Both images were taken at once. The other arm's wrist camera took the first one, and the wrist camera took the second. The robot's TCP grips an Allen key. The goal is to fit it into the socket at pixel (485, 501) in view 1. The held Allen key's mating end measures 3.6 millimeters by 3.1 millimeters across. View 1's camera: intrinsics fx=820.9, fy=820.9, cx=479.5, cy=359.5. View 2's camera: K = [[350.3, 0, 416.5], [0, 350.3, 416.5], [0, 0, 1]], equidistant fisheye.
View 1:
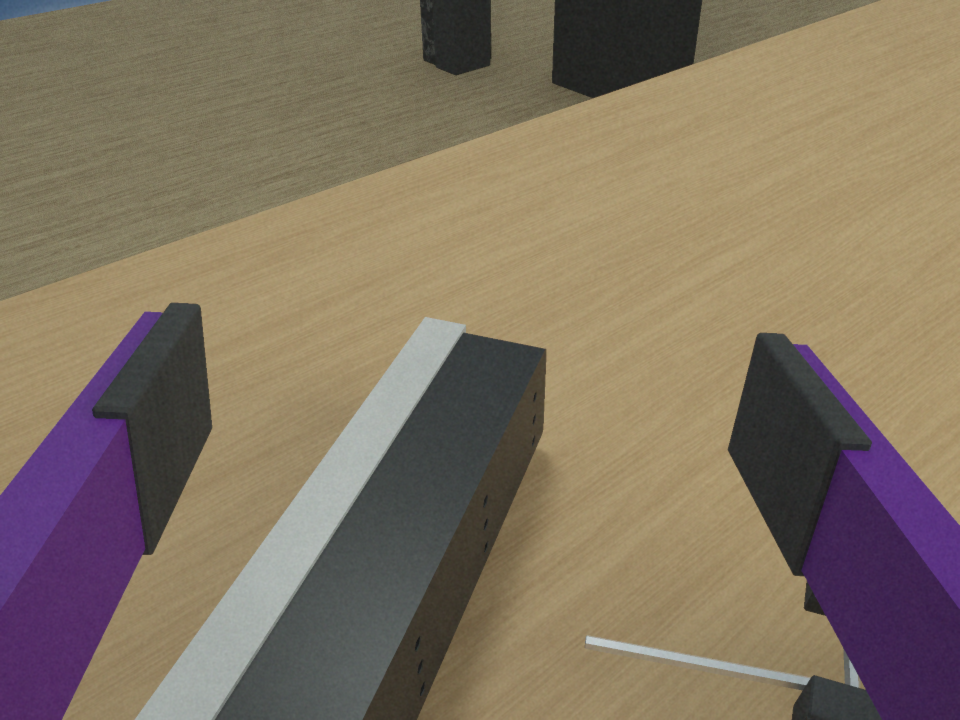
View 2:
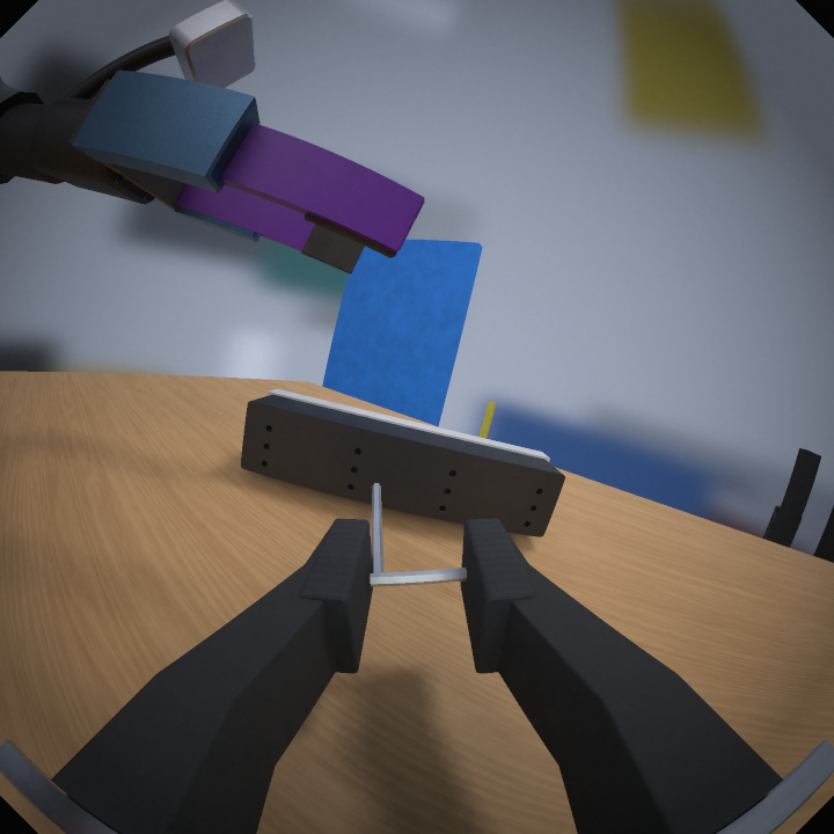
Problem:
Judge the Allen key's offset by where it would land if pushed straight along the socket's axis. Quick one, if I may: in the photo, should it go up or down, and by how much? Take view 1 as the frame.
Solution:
Up, 30 mm
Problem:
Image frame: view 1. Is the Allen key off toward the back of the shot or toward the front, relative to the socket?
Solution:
Toward the front
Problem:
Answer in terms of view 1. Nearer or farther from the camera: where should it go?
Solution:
farther
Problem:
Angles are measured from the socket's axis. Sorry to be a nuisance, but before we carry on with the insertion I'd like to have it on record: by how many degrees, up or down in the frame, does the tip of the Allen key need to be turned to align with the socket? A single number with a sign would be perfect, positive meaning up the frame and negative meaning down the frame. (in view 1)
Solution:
+5°
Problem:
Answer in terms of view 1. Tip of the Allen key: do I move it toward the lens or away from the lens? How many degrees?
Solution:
Away from the lens, 3°
